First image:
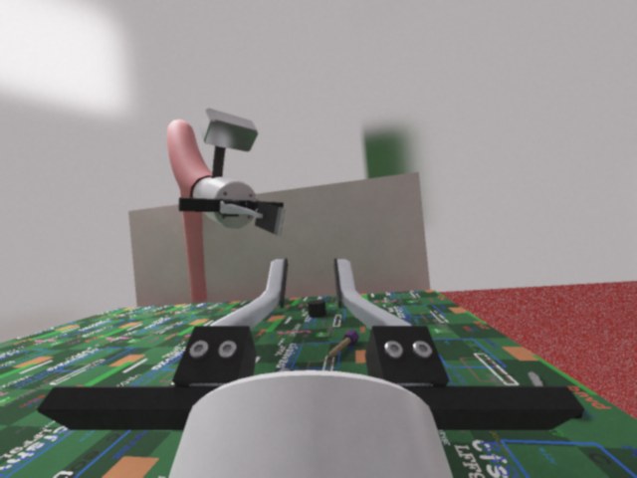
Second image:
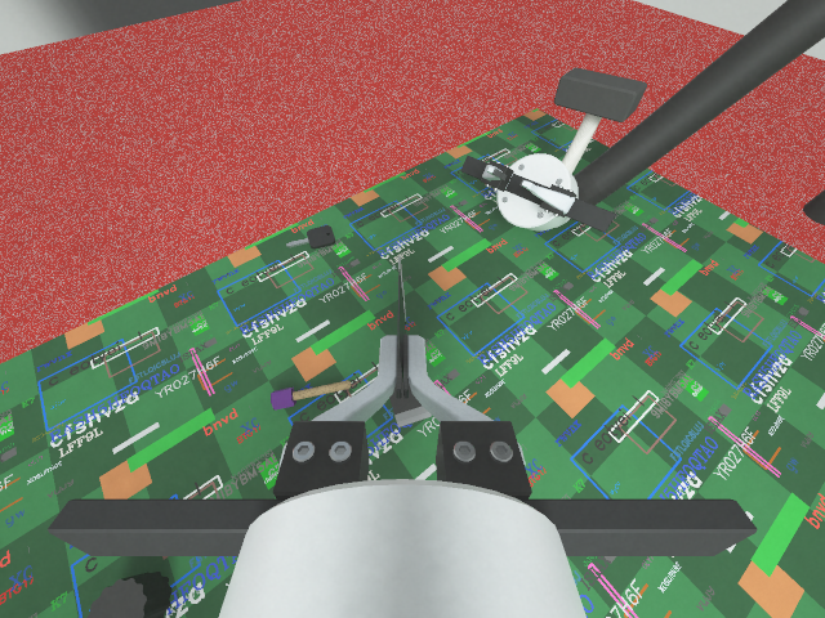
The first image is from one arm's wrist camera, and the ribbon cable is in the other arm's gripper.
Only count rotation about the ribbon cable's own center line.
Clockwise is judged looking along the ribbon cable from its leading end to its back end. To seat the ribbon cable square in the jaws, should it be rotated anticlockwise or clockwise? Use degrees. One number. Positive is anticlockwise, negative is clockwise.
5
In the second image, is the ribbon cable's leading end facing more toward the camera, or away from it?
away
